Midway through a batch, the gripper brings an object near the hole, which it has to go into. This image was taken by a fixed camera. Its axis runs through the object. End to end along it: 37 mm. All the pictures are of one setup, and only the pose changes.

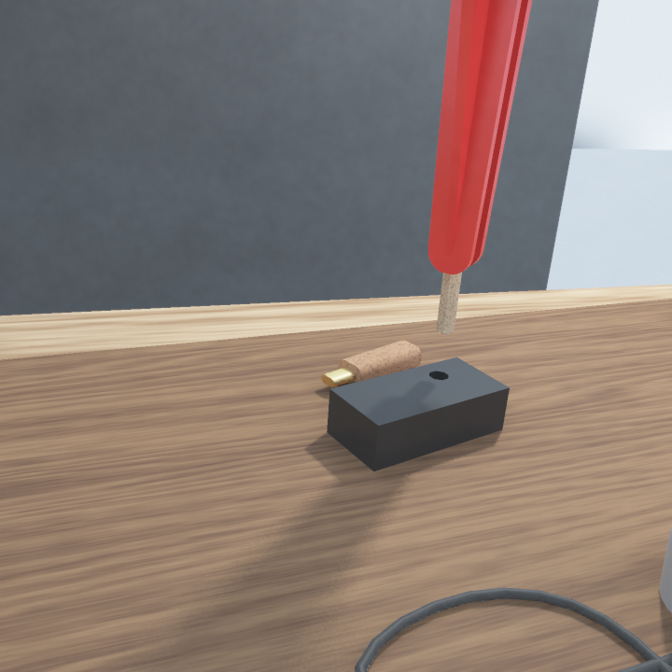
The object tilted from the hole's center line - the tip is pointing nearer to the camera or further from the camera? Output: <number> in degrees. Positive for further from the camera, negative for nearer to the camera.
0.0
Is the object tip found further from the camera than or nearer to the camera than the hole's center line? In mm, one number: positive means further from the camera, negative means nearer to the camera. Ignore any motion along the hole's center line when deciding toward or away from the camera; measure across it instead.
3.4
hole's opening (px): (438, 375)

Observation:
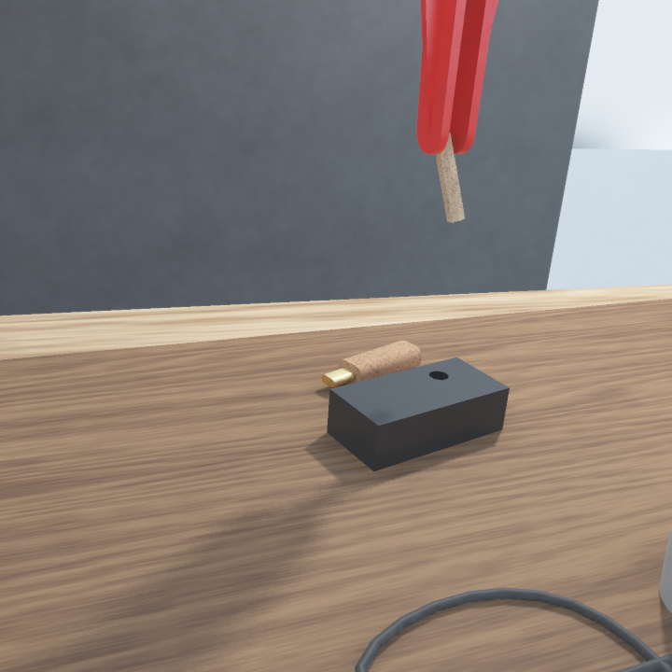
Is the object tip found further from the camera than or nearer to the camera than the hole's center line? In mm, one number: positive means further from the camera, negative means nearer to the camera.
10.5
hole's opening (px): (438, 375)

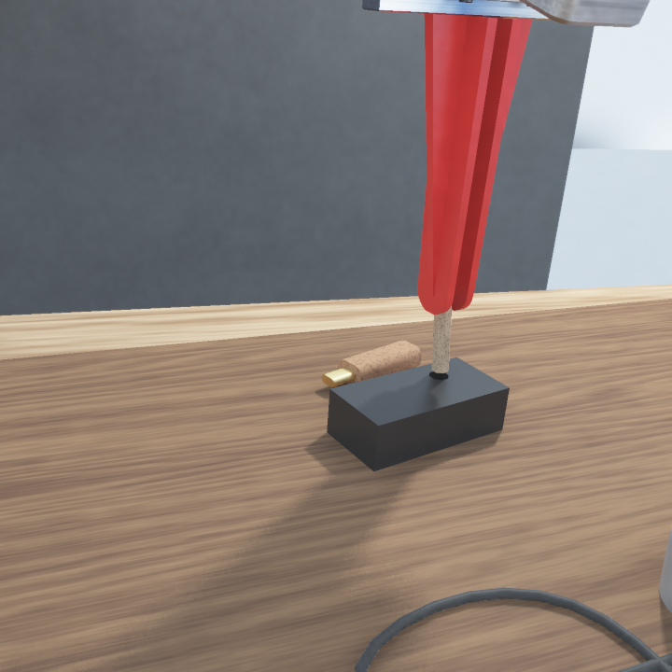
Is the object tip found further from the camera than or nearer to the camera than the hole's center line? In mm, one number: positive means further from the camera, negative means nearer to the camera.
1.3
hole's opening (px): (438, 375)
